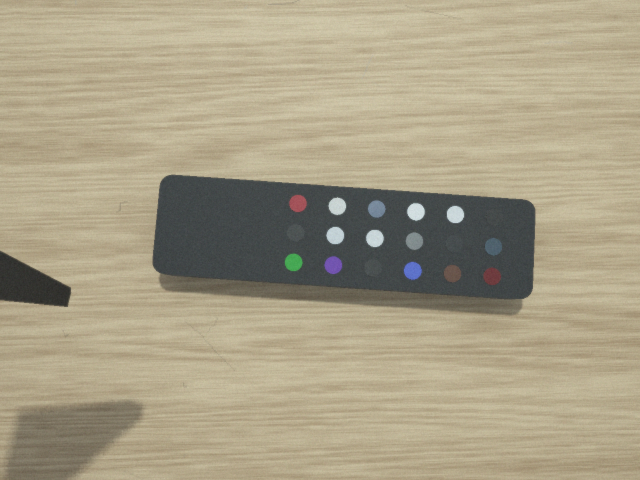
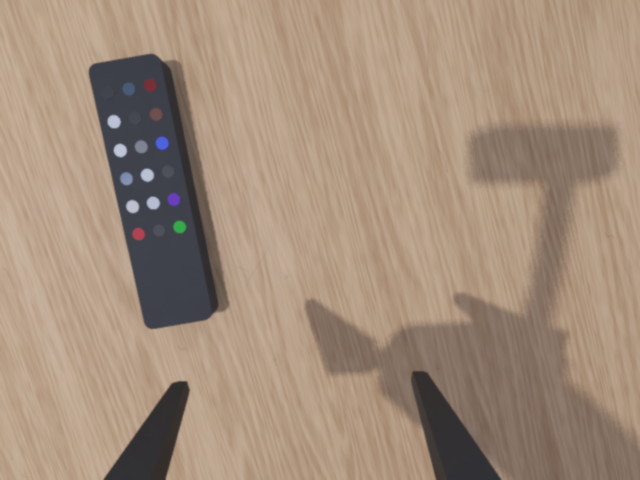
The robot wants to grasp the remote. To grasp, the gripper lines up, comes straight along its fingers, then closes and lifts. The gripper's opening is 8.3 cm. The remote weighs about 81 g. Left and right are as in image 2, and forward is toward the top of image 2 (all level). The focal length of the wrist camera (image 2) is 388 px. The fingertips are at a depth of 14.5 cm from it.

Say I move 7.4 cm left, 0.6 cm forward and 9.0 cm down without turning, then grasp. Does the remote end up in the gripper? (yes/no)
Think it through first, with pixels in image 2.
Open fingertips: (112, 306) and (251, 300)
Their height above the table: 1.2 cm
Way in: clear.
The fingers overlap it by 0.6 cm from their tips.
Width at the pads: 4.1 cm
Once gripped, the pads press on it about 5° from head-on.
Weight: about 81 g
Center of mass: (157, 196)
The pads can hold that.
Answer: yes

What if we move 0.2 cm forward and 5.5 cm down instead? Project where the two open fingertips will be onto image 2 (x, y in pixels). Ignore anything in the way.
(223, 330) and (384, 323)

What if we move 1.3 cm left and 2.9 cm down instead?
(181, 354) and (366, 346)
